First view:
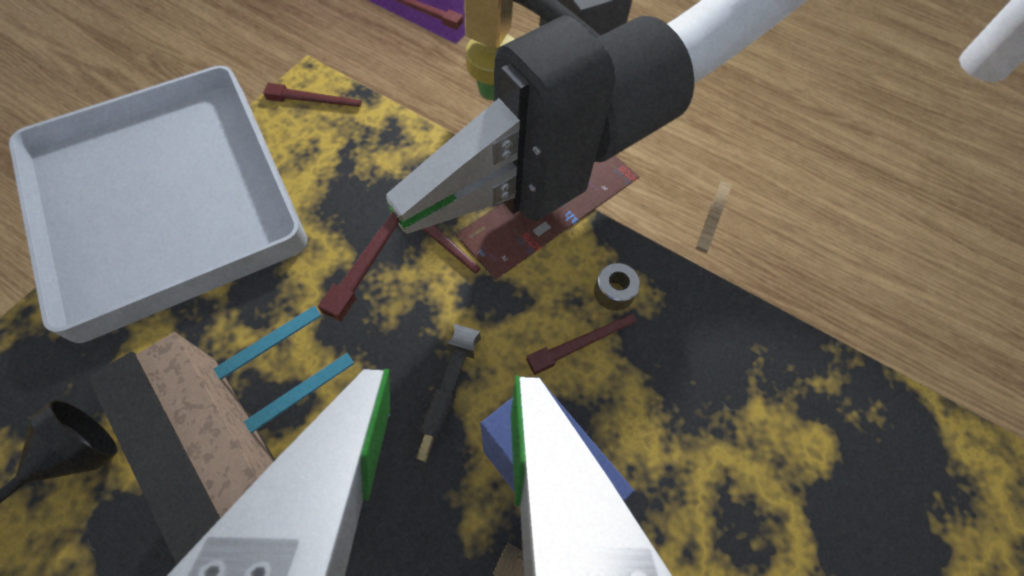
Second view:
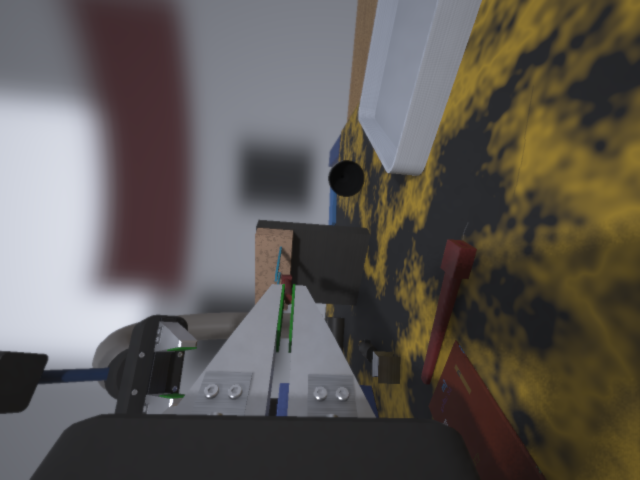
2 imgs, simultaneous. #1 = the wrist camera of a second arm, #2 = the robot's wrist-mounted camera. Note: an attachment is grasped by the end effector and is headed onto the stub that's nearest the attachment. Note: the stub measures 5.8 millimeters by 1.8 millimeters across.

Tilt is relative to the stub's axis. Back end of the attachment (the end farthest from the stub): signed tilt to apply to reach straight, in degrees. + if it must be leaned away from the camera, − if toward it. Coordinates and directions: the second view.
28°
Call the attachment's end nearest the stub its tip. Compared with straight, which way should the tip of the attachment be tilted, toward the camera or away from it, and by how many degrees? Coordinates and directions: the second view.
Toward the camera, 28°
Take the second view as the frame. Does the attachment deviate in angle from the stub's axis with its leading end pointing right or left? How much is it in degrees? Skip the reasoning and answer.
left, 1 deg
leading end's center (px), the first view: (329, 314)
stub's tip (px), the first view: (318, 310)
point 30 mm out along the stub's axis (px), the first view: (373, 275)
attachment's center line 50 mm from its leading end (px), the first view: (382, 236)
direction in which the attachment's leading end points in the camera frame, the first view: [-0.40, 0.79, -0.45]
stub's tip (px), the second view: (275, 278)
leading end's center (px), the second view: (286, 281)
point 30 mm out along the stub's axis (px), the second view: (271, 302)
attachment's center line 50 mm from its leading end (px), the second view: (287, 292)
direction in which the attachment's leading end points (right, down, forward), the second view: [-0.14, 0.02, 0.99]
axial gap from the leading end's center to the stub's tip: 3.1 mm
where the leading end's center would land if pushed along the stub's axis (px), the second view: (286, 279)
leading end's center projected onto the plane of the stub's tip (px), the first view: (323, 317)
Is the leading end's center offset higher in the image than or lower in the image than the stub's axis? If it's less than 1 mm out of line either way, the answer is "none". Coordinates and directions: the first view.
lower
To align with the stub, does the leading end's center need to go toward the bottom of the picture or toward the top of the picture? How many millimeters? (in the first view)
up, 4.2 mm
